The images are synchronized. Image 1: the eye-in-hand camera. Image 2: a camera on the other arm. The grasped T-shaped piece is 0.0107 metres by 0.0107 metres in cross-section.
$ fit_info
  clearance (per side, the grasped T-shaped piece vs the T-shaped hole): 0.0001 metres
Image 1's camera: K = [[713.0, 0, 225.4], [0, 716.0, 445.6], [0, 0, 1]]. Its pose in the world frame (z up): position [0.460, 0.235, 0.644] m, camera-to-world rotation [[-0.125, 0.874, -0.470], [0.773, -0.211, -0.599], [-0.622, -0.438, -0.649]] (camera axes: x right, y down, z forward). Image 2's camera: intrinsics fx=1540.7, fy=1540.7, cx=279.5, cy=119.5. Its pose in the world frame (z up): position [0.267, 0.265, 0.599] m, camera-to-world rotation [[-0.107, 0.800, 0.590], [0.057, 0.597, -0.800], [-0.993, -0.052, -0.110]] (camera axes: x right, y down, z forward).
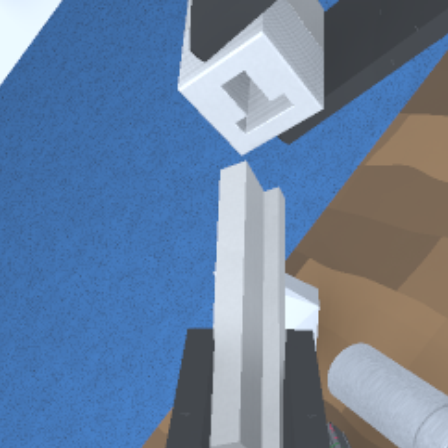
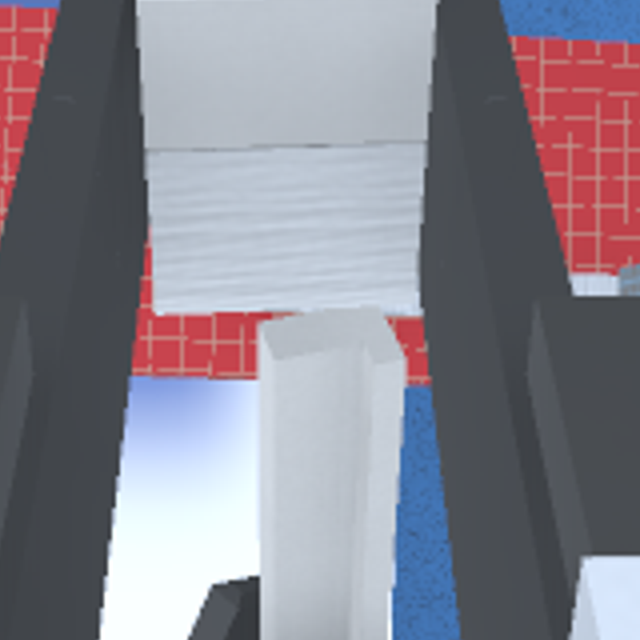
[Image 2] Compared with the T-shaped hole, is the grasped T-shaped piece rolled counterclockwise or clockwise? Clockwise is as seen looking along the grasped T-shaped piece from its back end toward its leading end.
clockwise

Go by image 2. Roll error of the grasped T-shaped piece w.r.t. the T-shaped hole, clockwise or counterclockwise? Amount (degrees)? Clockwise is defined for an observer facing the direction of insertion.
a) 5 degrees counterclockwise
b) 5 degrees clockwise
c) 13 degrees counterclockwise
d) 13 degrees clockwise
d

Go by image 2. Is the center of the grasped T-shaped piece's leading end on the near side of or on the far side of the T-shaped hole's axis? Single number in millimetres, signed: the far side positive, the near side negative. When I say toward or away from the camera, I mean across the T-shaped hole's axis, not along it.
4.0

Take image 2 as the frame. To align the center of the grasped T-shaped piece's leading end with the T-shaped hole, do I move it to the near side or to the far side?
near side

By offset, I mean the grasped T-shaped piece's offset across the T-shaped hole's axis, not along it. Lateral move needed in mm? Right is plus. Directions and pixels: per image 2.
-4.1 mm

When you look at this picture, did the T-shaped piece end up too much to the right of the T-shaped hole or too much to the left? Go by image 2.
right

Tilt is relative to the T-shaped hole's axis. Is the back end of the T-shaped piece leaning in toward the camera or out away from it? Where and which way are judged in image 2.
toward
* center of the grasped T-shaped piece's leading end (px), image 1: (245, 186)
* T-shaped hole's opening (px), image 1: (250, 100)
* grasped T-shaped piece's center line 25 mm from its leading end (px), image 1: (243, 300)
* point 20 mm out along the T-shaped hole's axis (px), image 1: (245, 186)
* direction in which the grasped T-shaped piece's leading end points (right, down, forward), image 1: [0.03, -0.90, 0.43]
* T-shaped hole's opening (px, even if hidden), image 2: (277, 229)
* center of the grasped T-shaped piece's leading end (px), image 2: (326, 329)
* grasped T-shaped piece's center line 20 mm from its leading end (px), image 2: (321, 490)
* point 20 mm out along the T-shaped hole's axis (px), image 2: (276, 406)
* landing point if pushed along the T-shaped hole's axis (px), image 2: (330, 197)
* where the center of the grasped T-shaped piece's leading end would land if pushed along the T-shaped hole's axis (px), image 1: (249, 126)

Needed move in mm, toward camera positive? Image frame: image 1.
5.7 mm

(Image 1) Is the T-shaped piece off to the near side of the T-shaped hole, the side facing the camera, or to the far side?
far
